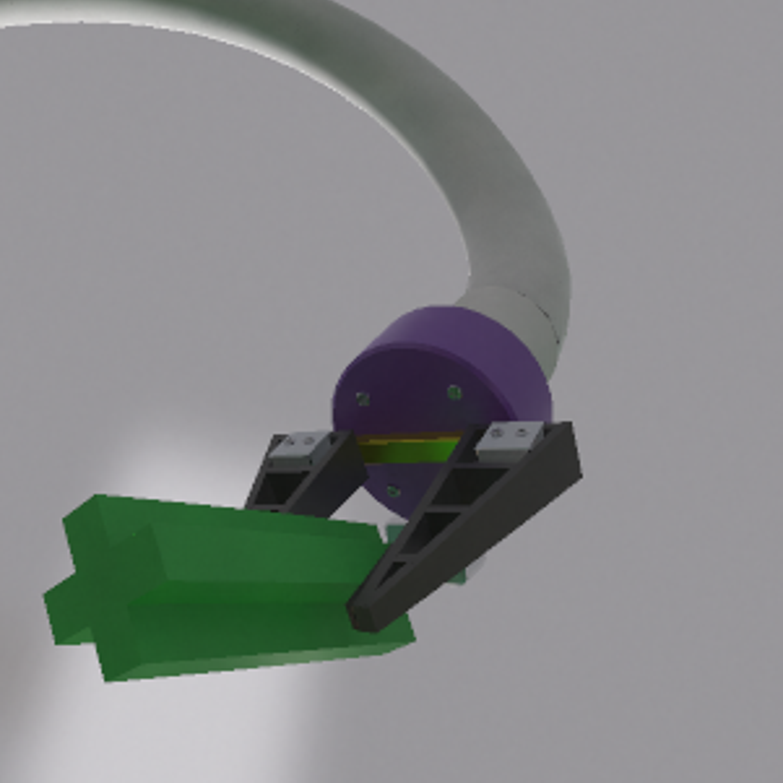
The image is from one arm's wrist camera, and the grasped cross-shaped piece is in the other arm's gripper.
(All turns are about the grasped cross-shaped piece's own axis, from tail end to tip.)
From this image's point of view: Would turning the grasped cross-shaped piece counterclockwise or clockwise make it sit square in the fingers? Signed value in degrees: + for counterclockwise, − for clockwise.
-26
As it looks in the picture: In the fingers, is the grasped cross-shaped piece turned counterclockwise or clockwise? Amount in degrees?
26° counterclockwise
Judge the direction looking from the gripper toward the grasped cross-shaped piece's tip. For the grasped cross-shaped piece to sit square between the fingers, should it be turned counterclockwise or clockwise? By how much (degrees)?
26° counterclockwise
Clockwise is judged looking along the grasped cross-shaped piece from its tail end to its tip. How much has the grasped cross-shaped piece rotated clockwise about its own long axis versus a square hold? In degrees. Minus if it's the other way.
+26
